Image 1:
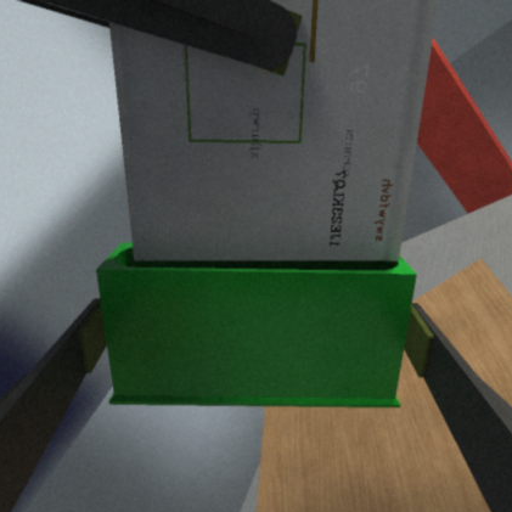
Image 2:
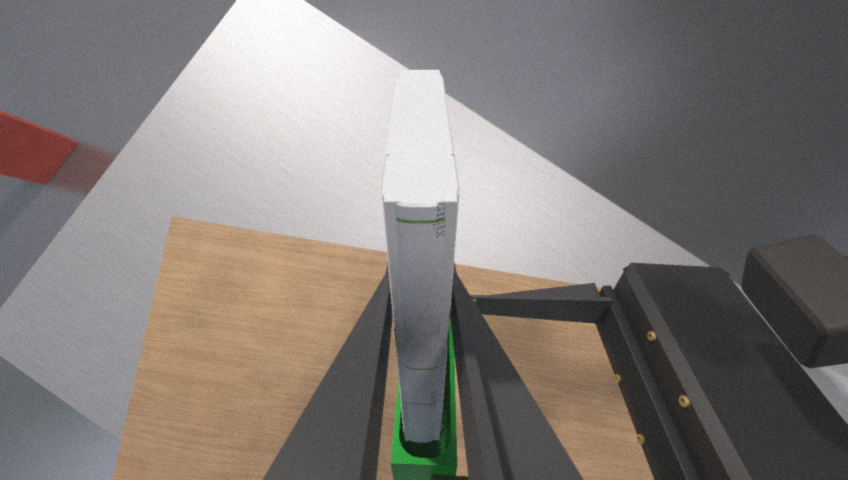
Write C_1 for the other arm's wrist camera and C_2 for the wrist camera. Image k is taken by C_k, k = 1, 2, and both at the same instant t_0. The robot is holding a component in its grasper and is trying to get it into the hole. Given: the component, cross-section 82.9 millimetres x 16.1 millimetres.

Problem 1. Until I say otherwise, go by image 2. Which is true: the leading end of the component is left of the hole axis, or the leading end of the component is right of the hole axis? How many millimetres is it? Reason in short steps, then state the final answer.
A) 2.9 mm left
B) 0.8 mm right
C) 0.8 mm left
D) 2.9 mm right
Leading end at (421, 352), hole at (427, 358)
Gap along the axis ≈ 0.2 mm
Pushed straight in, it lands at (421, 353)
Its miss has a component of 5.9 px left
Scale that way ≈ 2.03 px/mm
Offset = 5.9 / 2.03 = 2.9 mm
Answer: A
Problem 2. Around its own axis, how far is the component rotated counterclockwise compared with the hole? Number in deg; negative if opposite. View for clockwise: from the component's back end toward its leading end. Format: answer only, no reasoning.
+3
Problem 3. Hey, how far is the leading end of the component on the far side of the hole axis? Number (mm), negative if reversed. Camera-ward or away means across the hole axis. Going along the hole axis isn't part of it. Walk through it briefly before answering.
Image 2: leading end at (421, 352), hole at (427, 358)
Image 1: leading end at (265, 253), hole at (257, 257)
Let g be the gap along the axis, d the offset away from image 2's camera, and s the offset to the right in image 2
s ≈ -2.9 mm
In image 2 it looks 2.4 mm out along the axis: 0.51 g + 0.86 d + 0.01 s = 2.4
In image 1 it looks 1.2 mm out along the axis: 0.95 g + 0.01 d - 0.32 s = 1.2
Solving: g = 0.3 mm, d = 2.7 mm
Answer: +2.7
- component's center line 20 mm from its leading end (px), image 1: (266, 191)
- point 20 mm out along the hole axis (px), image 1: (258, 193)
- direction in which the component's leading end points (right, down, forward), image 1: [-0.02, 0.91, 0.41]
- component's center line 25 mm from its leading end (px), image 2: (421, 322)
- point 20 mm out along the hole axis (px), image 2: (427, 334)
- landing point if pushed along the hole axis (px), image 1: (265, 254)
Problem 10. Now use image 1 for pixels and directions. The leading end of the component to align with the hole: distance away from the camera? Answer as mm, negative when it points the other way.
-3.0
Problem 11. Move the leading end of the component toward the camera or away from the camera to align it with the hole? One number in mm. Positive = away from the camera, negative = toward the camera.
-3.0
